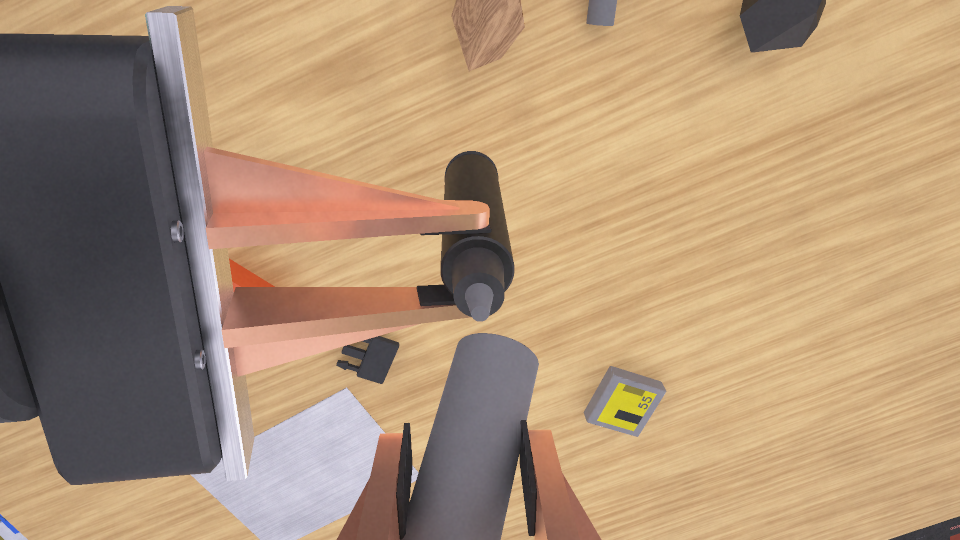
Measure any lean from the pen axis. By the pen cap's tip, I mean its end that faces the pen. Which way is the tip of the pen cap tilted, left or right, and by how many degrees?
Right, 18 degrees
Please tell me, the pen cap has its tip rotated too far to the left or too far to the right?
Too far to the right.
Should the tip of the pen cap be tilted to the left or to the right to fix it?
The tip should be tilted to the left.
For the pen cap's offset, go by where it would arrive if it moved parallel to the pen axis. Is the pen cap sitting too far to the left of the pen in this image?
No
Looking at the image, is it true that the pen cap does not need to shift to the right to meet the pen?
Yes
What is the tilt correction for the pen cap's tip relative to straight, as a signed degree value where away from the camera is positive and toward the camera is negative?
+28°
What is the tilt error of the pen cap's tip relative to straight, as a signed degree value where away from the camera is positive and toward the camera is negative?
-28°
